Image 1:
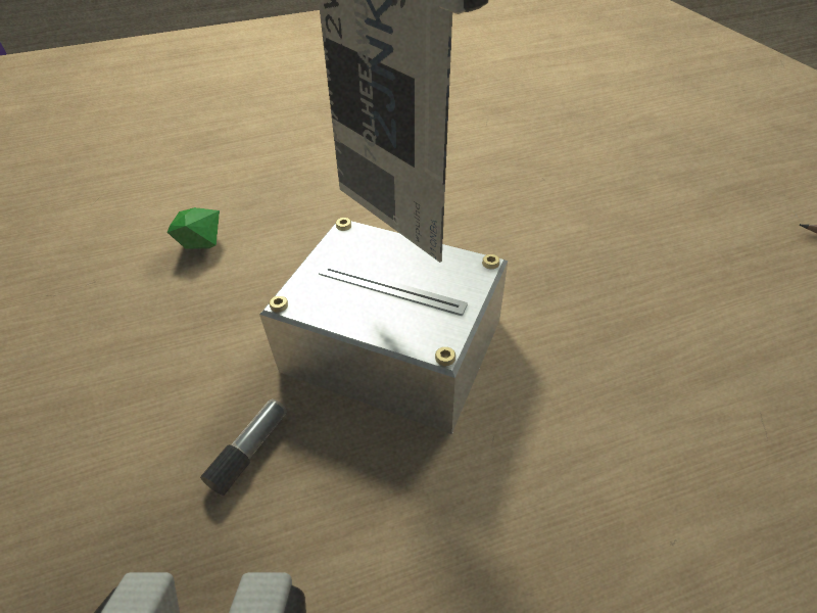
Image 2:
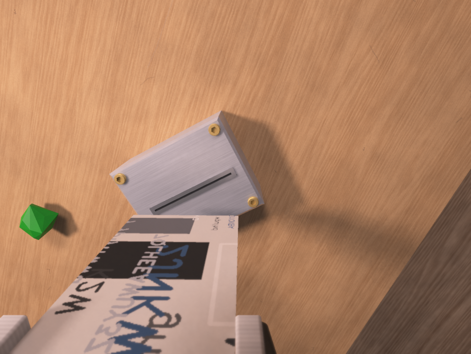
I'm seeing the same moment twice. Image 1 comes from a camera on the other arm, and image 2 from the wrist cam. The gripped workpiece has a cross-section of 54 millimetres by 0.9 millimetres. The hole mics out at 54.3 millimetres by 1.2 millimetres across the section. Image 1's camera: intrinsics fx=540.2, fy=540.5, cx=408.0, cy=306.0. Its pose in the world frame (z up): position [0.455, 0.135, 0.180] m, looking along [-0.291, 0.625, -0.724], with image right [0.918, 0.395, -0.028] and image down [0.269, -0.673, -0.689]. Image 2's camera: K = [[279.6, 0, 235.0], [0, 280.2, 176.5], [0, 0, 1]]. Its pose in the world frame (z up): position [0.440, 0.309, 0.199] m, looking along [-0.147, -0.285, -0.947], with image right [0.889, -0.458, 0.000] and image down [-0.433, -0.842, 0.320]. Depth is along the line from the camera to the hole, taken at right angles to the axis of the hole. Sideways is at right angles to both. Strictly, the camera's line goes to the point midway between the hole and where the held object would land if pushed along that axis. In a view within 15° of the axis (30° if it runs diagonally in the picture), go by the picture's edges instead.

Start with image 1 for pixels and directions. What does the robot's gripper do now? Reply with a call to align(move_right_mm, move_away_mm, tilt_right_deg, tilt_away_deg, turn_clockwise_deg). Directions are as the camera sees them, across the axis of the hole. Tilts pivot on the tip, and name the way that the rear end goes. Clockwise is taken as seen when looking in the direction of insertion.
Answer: align(-0.3, 1.3, -1, -2, -27)
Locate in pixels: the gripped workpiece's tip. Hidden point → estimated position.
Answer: (386, 223)
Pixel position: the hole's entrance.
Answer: (390, 287)
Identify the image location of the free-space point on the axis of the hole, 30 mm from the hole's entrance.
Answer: (385, 223)
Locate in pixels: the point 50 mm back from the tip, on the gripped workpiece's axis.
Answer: (379, 68)
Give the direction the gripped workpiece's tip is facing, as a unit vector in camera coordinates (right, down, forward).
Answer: [0.01, 0.72, 0.69]
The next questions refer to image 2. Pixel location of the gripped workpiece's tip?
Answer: (185, 215)
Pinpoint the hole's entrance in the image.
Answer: (192, 192)
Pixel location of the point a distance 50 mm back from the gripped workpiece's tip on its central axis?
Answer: (157, 276)
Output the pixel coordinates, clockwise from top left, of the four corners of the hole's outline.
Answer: (155, 209), (229, 173), (230, 175), (156, 210)
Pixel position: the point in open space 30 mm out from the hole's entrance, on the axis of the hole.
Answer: (183, 214)
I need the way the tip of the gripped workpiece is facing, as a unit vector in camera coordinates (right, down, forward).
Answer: [0.02, -0.28, 0.96]
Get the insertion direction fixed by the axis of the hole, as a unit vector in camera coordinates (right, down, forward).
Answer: [0.00, -0.32, 0.95]
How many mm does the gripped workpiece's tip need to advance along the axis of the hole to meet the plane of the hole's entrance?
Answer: 31.0 mm
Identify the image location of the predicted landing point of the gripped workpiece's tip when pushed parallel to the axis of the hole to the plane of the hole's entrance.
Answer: (194, 193)
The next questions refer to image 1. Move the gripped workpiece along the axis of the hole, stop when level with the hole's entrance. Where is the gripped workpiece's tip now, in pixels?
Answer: (391, 289)
